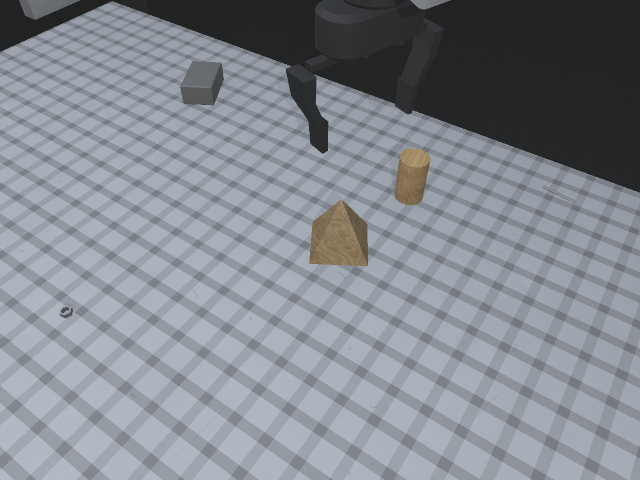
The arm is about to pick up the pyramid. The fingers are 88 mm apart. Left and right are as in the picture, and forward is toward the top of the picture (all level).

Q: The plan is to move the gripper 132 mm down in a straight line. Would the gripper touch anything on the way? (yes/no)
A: yes
